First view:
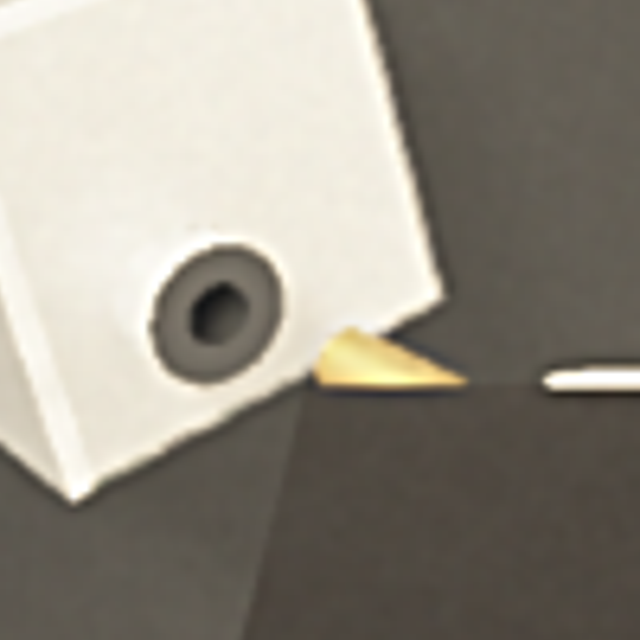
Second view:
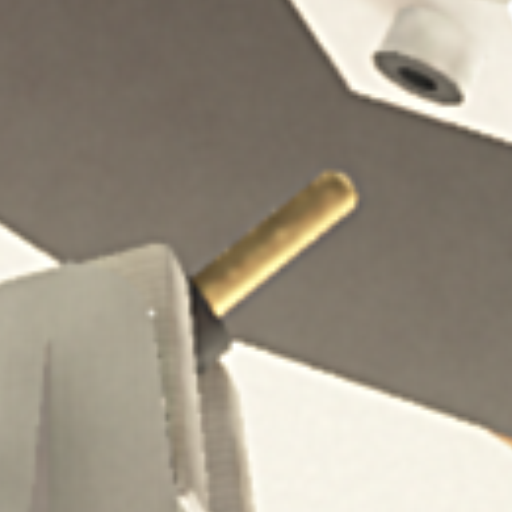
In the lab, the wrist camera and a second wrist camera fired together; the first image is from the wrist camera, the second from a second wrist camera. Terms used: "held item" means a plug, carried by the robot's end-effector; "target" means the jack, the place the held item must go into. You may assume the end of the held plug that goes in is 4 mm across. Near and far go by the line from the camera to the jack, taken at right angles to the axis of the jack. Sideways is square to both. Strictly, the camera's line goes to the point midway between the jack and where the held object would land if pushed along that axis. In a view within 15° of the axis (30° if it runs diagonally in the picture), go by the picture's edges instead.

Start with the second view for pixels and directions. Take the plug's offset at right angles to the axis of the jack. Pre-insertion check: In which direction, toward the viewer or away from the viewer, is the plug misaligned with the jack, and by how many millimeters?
Away from the viewer, 0.9 mm
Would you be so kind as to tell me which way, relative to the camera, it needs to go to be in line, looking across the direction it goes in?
Toward the camera
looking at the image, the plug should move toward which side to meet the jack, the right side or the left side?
the right side
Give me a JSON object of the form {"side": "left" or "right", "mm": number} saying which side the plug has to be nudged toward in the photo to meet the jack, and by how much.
{"side": "right", "mm": 1.2}
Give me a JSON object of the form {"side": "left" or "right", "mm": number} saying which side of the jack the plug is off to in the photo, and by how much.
{"side": "left", "mm": 1.2}
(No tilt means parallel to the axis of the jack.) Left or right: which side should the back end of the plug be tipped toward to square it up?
Right
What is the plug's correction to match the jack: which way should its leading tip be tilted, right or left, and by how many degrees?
Left, 21 degrees
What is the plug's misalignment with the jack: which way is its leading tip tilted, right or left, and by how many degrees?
Right, 21 degrees
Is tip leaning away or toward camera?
away
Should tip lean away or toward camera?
toward
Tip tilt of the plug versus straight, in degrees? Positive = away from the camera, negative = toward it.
+8°
